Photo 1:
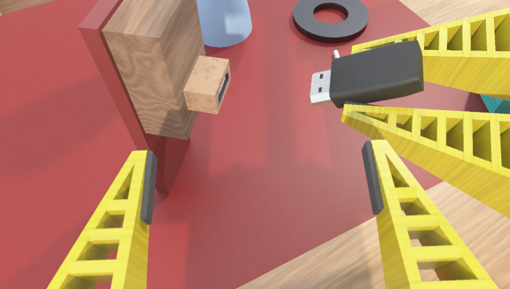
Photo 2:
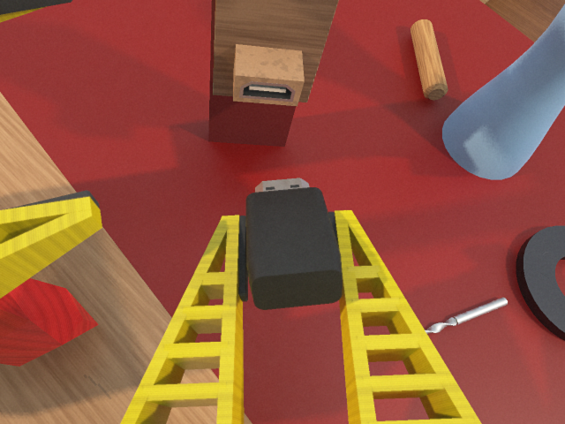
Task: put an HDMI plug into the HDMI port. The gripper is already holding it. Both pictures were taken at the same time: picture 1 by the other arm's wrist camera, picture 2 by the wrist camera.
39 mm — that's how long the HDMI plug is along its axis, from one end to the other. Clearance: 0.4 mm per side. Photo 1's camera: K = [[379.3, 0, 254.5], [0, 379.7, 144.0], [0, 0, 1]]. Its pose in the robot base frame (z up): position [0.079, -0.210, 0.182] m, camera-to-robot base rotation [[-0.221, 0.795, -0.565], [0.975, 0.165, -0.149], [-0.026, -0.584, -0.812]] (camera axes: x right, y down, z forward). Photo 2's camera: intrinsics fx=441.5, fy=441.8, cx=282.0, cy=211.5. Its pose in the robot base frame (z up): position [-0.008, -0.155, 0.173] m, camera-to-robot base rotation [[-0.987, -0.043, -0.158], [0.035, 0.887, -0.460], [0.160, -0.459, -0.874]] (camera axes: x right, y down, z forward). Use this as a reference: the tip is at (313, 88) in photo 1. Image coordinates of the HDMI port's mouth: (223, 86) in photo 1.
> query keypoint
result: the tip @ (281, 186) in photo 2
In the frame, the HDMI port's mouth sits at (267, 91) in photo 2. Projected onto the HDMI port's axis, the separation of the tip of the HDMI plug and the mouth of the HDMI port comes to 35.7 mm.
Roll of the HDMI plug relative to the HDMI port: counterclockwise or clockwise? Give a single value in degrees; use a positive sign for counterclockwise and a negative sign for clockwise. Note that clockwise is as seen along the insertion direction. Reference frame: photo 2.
11

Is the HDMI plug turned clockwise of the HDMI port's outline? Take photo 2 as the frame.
No.

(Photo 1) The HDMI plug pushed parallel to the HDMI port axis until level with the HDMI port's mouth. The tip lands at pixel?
(224, 75)

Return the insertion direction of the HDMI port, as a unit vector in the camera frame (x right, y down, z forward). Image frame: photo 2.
[-0.04, -0.89, 0.46]

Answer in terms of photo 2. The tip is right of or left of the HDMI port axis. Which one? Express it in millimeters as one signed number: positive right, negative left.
3.1

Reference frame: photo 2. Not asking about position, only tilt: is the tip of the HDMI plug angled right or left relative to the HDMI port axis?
Left

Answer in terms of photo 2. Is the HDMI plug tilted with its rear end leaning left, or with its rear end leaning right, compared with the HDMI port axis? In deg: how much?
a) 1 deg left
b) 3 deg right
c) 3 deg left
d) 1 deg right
b

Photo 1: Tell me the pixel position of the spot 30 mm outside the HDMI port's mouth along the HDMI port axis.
(296, 97)

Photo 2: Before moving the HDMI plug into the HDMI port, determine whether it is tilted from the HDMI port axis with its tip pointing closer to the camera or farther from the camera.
Farther

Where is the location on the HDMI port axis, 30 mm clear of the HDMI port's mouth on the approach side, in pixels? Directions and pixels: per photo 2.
(269, 175)

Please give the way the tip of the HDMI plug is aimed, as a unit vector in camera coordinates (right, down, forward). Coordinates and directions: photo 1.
[-0.83, 0.12, 0.55]

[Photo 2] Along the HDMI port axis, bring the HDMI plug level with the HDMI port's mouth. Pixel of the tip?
(277, 83)

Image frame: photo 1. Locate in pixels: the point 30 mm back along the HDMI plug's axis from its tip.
(392, 71)

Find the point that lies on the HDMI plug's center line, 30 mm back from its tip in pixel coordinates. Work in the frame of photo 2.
(293, 259)

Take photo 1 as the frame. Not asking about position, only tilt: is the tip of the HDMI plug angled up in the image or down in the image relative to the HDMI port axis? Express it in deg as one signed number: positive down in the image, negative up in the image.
18

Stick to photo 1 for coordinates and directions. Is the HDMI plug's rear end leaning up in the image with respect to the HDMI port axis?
Yes
